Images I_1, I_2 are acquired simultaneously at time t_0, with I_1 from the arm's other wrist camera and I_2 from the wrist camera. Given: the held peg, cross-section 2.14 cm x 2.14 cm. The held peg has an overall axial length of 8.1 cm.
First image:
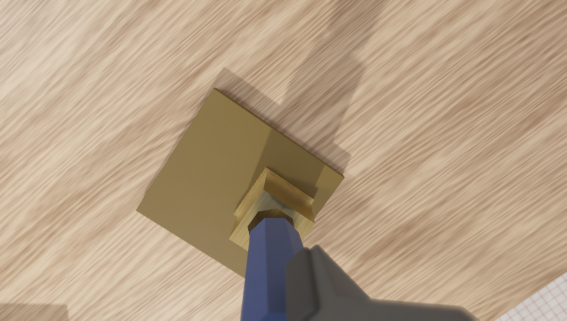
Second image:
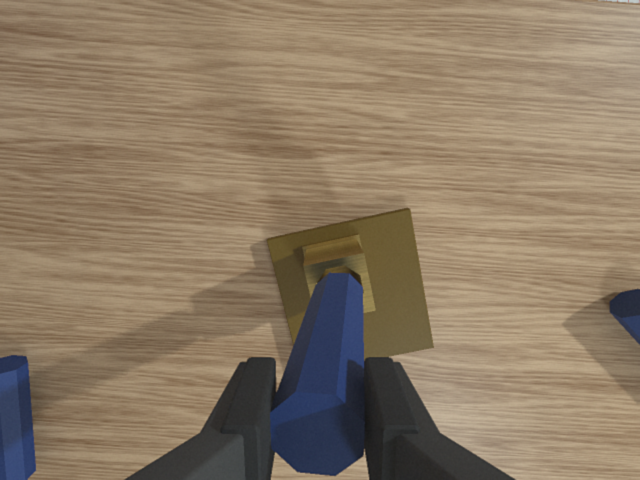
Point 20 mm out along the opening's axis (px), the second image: (342, 303)
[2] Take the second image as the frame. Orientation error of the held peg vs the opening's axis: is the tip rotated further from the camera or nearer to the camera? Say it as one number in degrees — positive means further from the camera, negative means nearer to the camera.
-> -1
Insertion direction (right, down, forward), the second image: [0.00, -0.19, 0.98]
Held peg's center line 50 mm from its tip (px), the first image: (279, 293)
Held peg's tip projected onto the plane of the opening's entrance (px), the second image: (337, 286)
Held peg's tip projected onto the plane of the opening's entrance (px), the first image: (274, 231)
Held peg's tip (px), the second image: (338, 295)
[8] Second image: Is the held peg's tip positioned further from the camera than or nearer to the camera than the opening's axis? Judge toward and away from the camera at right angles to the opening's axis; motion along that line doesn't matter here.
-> Nearer
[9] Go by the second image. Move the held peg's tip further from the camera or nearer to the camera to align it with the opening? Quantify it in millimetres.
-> Further, 1.0 mm
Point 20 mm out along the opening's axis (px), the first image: (270, 249)
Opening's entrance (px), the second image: (339, 288)
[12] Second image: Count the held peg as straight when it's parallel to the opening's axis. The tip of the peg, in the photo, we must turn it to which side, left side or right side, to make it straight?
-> left
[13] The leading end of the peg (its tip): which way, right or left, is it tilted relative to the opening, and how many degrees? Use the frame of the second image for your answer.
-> Right, 7°
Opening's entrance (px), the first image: (271, 231)
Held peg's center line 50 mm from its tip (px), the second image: (328, 357)
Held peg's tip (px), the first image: (274, 241)
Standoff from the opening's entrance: 12.2 mm
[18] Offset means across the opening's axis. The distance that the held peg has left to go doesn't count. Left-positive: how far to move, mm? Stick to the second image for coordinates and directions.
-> -1.0 mm
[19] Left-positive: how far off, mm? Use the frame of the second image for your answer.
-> 1.0 mm
